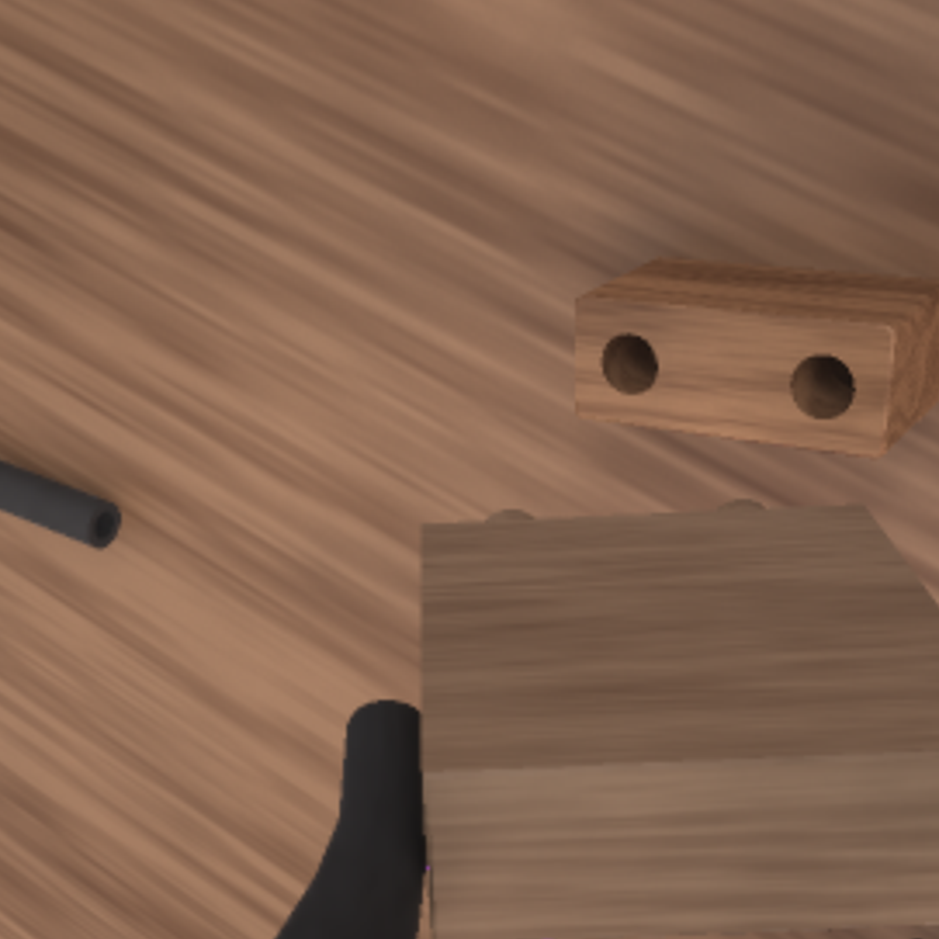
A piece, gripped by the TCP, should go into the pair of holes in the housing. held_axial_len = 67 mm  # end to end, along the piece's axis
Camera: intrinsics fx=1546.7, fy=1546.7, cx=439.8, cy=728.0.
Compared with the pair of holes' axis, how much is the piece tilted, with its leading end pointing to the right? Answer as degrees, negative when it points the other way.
-32
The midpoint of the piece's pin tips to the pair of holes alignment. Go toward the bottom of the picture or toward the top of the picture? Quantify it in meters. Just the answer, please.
Up, 0.010 m
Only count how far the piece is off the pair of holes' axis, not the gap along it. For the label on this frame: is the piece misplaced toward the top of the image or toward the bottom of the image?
Bottom
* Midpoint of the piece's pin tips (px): (624, 534)
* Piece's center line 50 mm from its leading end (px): (692, 745)
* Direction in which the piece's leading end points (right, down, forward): [-0.01, -0.47, 0.88]
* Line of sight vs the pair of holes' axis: 27 degrees
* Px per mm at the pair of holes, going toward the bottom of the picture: 7.7
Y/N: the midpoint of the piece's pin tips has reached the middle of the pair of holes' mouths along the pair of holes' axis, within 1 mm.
No
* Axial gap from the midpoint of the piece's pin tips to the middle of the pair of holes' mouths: 0.032 m
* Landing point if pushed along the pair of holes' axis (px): (732, 450)
